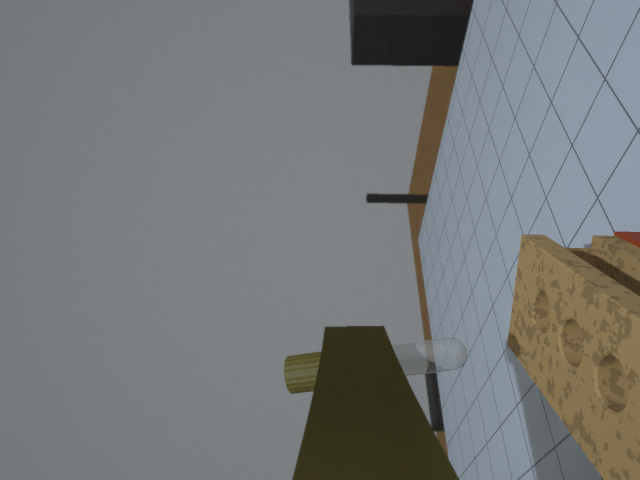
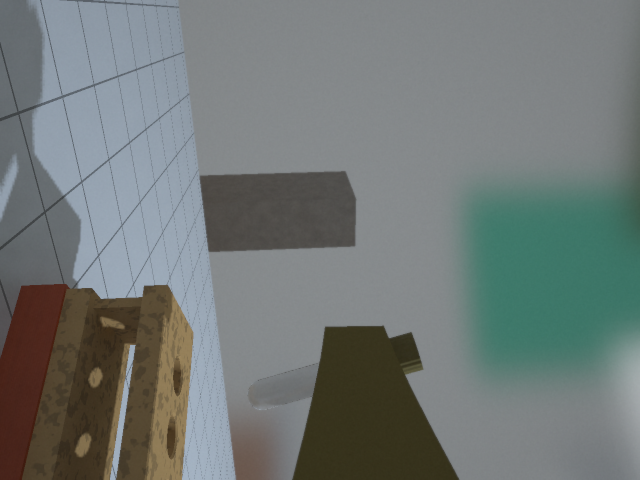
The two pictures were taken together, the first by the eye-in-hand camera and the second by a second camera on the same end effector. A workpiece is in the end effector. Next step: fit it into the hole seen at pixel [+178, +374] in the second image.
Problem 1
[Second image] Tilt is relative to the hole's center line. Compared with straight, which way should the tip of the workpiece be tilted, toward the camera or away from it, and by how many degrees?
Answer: Toward the camera, 12°
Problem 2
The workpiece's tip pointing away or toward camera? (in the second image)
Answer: away
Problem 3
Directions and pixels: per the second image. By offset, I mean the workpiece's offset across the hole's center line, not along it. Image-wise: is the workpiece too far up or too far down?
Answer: Too far down
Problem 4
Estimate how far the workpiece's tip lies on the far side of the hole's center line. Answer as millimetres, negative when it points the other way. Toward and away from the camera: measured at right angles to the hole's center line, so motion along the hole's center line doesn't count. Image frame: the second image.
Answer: -9.8
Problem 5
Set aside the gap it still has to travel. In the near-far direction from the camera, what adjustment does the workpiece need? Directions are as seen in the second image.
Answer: Move it farther from the camera.
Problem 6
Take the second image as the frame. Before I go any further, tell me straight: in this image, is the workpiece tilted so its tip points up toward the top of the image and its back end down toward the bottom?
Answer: No
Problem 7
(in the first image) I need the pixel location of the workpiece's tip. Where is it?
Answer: (467, 351)
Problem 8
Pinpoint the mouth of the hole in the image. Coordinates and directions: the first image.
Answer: (540, 312)
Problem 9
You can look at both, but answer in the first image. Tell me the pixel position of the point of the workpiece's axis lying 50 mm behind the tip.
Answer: (291, 374)
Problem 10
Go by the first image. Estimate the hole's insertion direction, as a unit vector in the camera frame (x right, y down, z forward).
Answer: [1.00, 0.02, -0.02]
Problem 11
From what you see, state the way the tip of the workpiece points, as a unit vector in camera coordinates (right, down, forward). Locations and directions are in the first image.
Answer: [0.96, -0.19, -0.23]
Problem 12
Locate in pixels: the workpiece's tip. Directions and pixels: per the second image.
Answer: (248, 398)
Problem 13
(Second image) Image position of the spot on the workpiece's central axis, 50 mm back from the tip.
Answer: (416, 350)
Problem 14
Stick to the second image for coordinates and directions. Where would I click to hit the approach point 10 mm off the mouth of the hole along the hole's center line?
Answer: (210, 373)
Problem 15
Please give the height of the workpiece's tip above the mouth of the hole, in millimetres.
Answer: 22.7 mm
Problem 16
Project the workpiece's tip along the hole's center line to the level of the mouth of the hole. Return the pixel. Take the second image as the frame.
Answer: (169, 402)
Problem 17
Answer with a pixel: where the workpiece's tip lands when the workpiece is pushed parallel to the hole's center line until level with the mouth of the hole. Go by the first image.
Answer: (552, 353)
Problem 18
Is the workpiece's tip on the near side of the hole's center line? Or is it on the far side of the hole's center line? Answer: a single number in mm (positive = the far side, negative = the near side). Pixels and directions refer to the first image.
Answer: -5.8
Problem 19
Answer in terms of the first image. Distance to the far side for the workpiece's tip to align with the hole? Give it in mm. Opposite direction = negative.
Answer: 5.8
